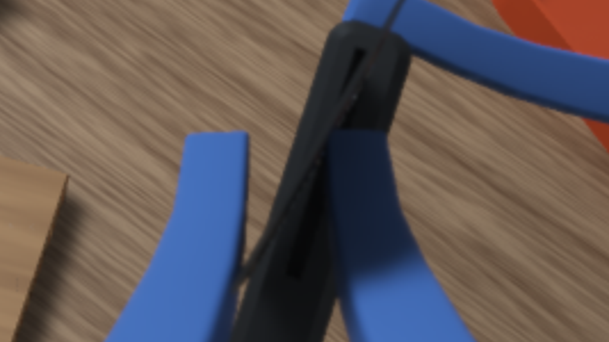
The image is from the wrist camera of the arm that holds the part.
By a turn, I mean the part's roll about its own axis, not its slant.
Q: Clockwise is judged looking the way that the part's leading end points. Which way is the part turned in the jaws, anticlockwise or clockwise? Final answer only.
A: Clockwise
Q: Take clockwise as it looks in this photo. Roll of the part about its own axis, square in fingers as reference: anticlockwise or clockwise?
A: Clockwise
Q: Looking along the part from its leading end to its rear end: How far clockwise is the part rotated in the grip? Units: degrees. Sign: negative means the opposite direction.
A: -31
